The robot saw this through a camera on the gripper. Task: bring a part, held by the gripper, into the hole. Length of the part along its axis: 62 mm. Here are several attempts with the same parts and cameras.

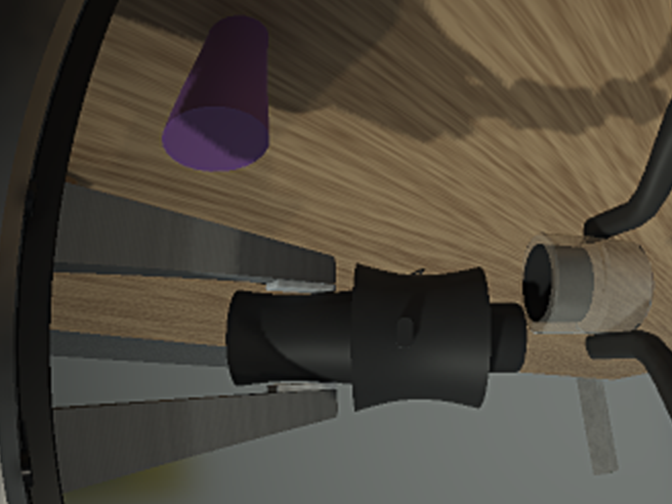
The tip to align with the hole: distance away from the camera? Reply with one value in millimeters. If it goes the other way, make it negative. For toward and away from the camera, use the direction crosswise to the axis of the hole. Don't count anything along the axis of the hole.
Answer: -6
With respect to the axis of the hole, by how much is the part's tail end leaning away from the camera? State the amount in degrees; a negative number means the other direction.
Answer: 5

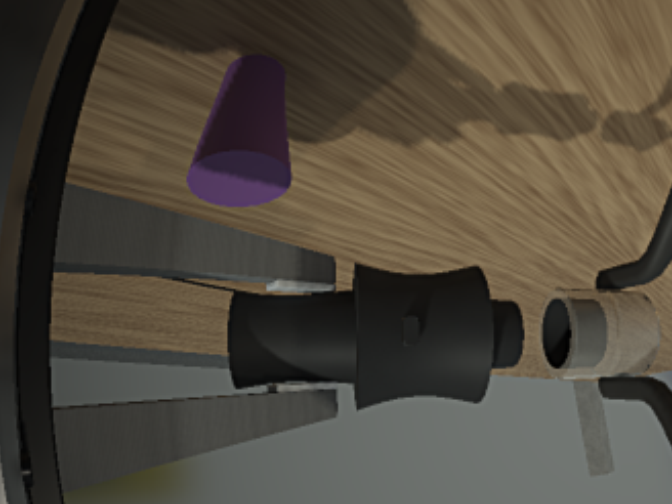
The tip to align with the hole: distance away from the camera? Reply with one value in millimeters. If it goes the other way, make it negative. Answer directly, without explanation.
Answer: 0
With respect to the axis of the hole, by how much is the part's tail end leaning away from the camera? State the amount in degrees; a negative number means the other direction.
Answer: 0

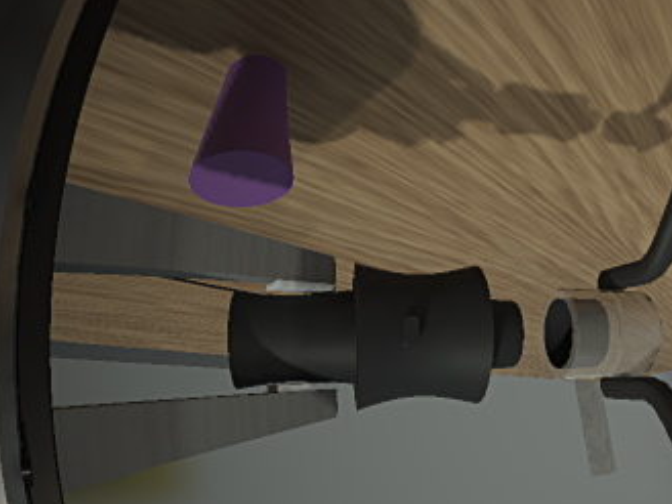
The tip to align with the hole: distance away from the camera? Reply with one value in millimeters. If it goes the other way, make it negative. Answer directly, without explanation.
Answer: 0
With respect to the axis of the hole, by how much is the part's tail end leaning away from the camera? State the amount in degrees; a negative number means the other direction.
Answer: 0

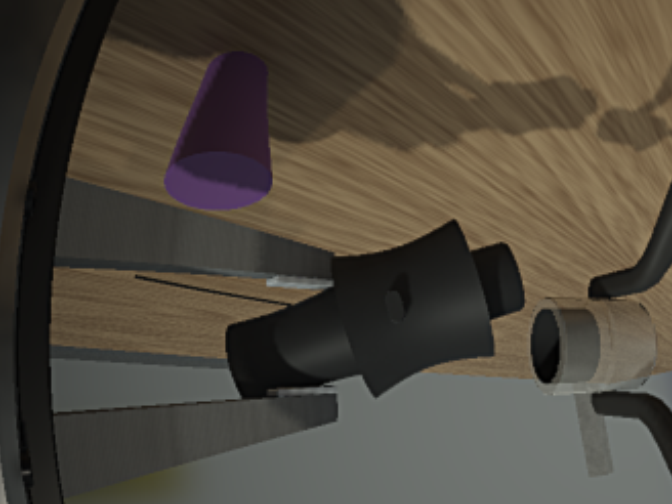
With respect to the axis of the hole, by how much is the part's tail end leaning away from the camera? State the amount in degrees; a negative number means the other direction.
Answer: 9

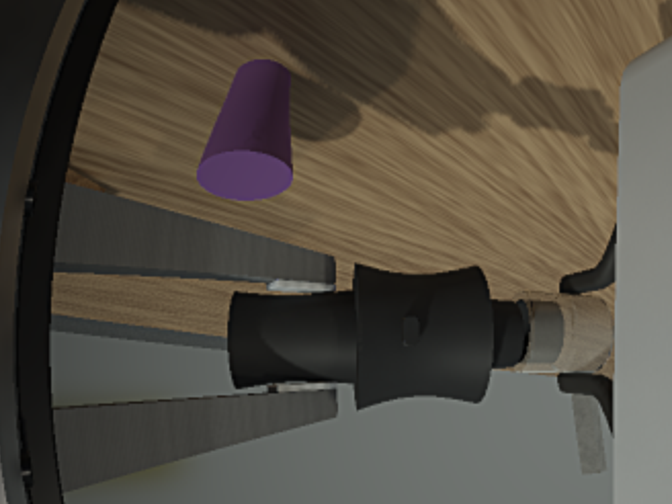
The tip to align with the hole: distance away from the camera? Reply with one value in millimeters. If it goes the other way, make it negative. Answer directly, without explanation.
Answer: 17
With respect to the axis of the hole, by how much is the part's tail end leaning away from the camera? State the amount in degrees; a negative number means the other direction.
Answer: 0
